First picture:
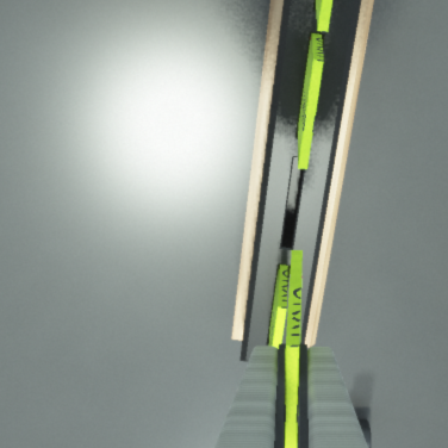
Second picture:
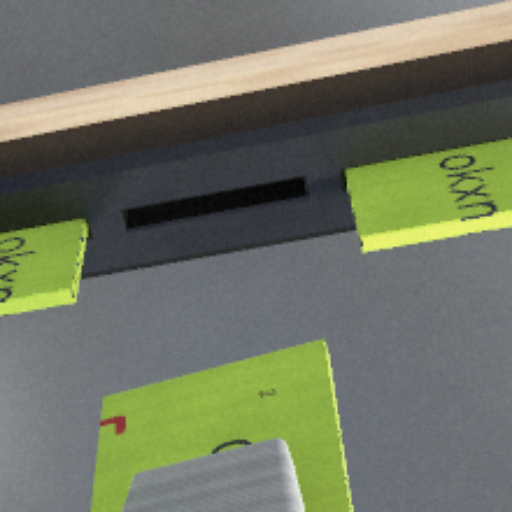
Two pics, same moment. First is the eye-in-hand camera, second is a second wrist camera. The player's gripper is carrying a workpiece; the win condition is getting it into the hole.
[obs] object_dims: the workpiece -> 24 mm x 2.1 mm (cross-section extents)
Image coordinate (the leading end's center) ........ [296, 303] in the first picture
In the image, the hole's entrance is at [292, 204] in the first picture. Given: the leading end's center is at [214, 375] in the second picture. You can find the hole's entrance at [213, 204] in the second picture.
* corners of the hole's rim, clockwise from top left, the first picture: [293, 157], [305, 159], [291, 249], [281, 247]
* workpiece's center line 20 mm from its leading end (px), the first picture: [293, 363]
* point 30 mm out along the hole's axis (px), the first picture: [291, 265]
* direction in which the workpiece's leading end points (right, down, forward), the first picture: [-0.01, -0.48, 0.88]
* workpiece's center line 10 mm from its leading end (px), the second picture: [215, 430]
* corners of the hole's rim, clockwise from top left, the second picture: [121, 212], [303, 178], [306, 197], [126, 230]
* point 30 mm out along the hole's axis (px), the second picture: [215, 314]
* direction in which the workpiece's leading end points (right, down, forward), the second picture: [0.05, -0.60, 0.80]
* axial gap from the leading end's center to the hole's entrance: 45 mm
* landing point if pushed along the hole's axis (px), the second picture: [211, 197]
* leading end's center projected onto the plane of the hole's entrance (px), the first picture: [297, 205]
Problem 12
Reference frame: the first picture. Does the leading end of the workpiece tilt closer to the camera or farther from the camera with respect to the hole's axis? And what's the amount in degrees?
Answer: 0.2° farther
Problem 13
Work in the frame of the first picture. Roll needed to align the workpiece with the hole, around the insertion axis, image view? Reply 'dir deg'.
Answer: cw 6.6
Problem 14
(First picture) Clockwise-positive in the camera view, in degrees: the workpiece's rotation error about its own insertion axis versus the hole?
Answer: -6.6°
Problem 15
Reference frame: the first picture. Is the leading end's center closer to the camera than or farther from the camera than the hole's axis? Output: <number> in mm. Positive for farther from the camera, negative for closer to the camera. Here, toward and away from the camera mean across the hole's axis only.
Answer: 0
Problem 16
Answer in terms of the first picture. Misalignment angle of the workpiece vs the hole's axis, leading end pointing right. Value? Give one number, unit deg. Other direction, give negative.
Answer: 1.0
